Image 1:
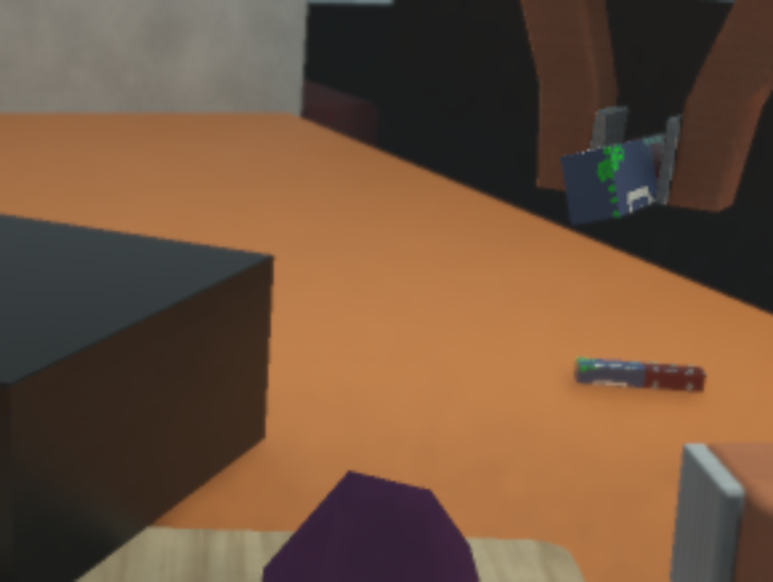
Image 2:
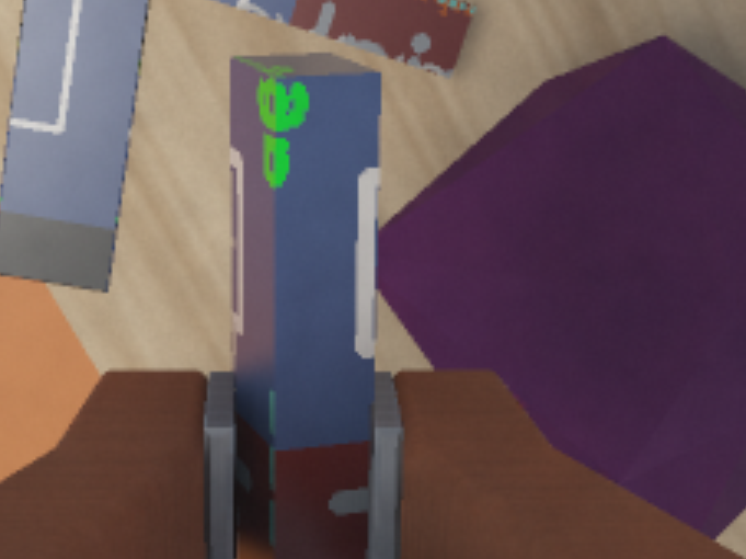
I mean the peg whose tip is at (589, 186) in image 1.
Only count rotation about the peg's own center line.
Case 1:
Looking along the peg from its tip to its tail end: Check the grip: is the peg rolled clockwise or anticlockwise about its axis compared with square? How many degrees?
18 deg anticlockwise

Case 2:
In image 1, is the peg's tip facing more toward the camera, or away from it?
toward

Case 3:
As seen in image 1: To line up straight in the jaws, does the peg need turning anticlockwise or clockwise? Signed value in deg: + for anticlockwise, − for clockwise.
-18

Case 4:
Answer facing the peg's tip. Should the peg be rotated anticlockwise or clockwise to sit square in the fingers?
clockwise

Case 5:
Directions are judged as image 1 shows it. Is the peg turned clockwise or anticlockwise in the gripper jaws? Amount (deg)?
18 deg anticlockwise
